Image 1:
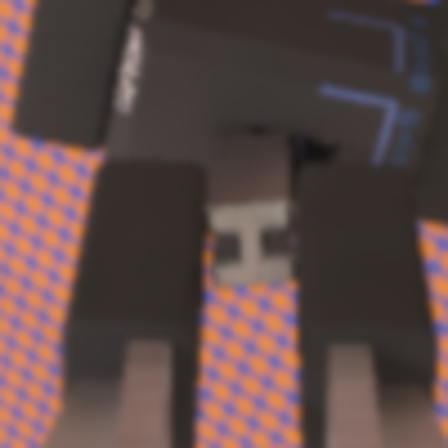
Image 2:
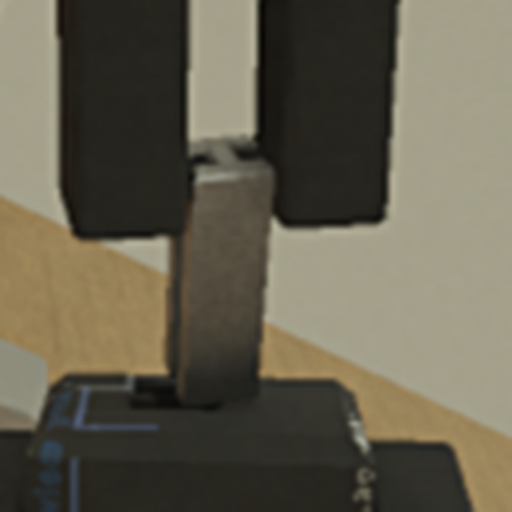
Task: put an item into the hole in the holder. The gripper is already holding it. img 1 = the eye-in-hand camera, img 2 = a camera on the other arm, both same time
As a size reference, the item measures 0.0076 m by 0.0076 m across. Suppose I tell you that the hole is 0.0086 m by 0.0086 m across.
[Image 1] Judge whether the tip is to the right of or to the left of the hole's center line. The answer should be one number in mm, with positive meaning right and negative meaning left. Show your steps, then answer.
Tip at (252, 169), hole at (285, 172)
Gap along the axis ≈ 1.5 mm
Pushed straight in, it lands at (253, 160)
Its miss has a component of 33.2 px left
Scale that way ≈ 9.72 px/mm
Offset = 33.2 / 9.72 = 3.4 mm
Answer: -3.4
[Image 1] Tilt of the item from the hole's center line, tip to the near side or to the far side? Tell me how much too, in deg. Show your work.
Tip at (252, 169)
20 mm back along its center line: (251, 228)
If it were straight, that would be at (240, 292)
The difference has a component of 57.2 px to the near side
At about 8.67 px/mm, that's 57.2 / 8.67 = 6.6 mm
Its rear end leans asin(6.6 / 20) = 19° that way, so its tip points to the far side
Answer: far side, 19°
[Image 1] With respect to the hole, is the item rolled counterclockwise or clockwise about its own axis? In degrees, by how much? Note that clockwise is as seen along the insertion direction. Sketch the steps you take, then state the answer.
Across its tip, its midline runs from (219, 171) to (285, 166)
Matched to the hole, that would run from (220, 162) to (284, 176)
So it's rolled about 18° counterclockwise
Answer: counterclockwise, 18°
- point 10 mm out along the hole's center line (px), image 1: (281, 230)
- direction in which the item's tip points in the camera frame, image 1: [0.02, -0.15, 0.99]
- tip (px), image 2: (210, 383)
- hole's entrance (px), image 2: (174, 395)
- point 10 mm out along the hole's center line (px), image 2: (176, 296)
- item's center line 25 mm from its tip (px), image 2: (222, 160)
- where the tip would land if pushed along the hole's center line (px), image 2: (209, 397)
